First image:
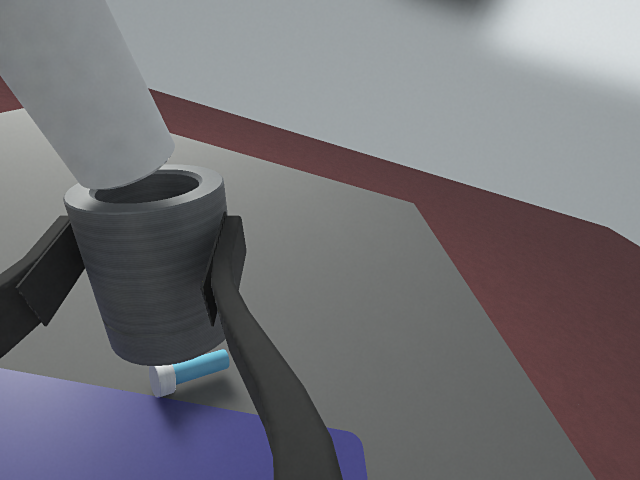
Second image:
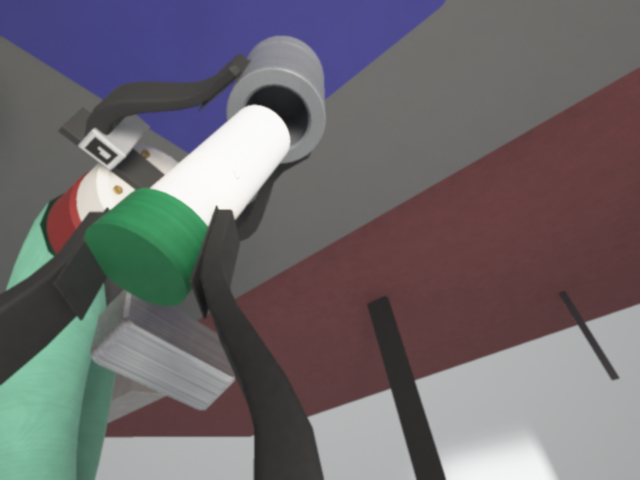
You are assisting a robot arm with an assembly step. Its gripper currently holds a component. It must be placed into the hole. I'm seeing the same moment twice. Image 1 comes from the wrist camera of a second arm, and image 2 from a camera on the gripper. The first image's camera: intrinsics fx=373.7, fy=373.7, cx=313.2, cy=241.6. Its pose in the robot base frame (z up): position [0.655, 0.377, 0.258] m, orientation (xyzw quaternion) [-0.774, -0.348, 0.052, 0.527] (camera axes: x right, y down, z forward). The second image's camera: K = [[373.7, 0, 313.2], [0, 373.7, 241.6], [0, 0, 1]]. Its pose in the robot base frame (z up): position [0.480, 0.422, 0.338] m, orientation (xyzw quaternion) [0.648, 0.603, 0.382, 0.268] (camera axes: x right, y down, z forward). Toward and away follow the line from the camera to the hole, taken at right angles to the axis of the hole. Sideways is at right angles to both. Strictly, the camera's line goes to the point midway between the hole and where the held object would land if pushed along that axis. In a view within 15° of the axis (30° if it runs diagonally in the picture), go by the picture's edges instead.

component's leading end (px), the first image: (129, 163)
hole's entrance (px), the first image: (148, 184)
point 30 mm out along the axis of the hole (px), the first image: (121, 55)
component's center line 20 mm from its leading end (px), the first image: (79, 79)
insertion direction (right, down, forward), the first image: [0.00, 0.89, 0.46]
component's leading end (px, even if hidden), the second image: (262, 134)
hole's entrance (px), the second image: (276, 120)
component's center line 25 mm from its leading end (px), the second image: (231, 167)
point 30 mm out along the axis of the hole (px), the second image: (268, 158)
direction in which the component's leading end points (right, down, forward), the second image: [0.33, -0.64, 0.69]
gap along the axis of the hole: 6.9 mm
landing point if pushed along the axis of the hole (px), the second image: (264, 126)
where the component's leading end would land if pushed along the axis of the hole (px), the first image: (136, 191)
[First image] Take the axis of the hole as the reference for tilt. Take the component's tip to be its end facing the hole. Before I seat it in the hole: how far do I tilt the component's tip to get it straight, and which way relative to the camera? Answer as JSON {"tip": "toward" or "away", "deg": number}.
{"tip": "toward", "deg": 9}
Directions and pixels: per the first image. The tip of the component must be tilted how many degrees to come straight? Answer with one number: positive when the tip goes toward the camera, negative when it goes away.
+9°
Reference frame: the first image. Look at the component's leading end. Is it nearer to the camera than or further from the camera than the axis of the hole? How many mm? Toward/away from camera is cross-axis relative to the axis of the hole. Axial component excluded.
4.5 mm nearer
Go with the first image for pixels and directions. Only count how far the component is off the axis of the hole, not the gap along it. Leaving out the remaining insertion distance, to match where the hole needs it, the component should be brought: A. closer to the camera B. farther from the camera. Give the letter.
B
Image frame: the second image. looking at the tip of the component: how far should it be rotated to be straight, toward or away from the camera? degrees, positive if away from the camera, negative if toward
+6°
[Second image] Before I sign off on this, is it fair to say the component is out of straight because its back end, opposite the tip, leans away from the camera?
Yes
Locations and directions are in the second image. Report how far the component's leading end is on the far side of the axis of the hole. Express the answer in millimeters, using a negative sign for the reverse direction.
3.9
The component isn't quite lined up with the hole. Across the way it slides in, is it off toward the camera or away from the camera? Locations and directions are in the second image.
away
